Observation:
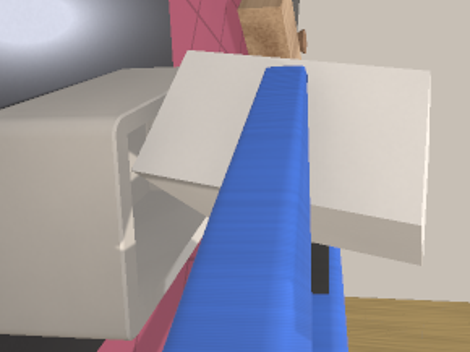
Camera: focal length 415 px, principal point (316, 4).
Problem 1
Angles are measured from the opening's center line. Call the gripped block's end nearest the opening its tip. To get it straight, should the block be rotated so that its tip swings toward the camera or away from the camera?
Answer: Toward the camera

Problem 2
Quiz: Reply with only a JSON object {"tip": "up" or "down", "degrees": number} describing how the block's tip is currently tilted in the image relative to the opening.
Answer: {"tip": "up", "degrees": 8}

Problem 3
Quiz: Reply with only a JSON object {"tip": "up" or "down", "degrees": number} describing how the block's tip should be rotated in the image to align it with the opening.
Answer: {"tip": "down", "degrees": 8}

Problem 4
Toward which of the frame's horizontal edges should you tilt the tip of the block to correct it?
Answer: Toward the bottom edge

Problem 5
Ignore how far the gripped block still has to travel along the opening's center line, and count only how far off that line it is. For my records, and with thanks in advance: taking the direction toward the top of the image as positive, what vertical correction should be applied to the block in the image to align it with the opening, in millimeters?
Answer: -5.4 mm

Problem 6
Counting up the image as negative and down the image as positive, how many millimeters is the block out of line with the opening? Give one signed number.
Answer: -5.4 mm

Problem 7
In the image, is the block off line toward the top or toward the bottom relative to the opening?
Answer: Toward the top

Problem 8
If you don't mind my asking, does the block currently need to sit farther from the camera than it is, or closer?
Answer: farther

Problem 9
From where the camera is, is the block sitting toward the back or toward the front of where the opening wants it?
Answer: front

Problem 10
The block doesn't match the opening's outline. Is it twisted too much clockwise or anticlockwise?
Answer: clockwise
